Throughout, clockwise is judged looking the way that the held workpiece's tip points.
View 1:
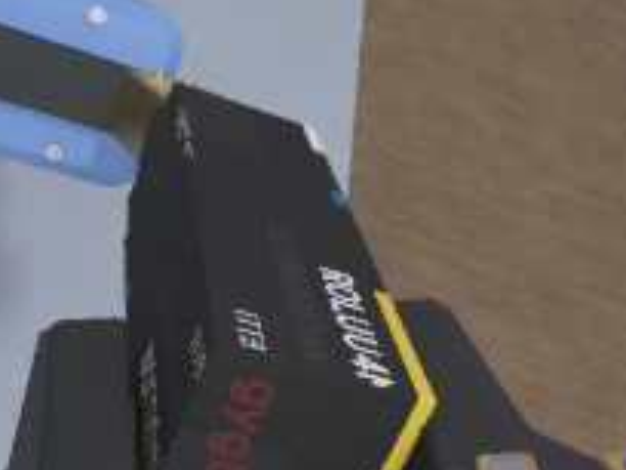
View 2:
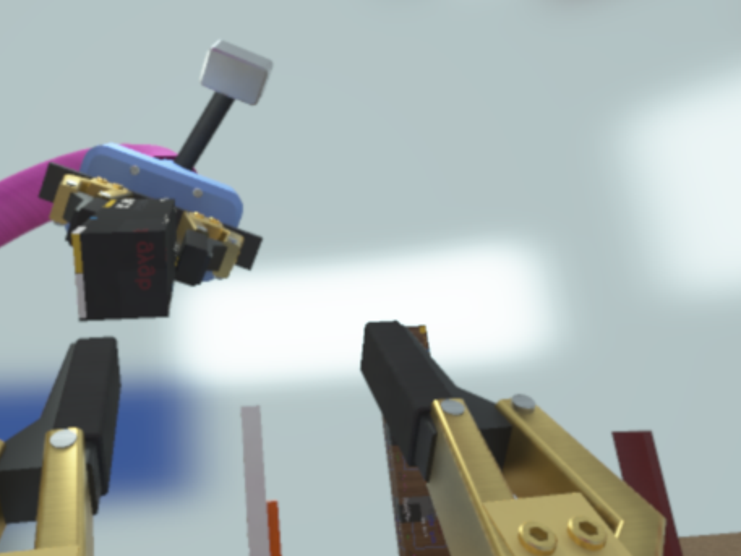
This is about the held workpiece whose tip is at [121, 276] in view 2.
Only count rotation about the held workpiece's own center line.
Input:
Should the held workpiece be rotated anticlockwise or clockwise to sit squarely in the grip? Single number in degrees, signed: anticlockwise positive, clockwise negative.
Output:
22
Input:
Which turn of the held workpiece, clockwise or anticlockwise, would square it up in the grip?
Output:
anticlockwise
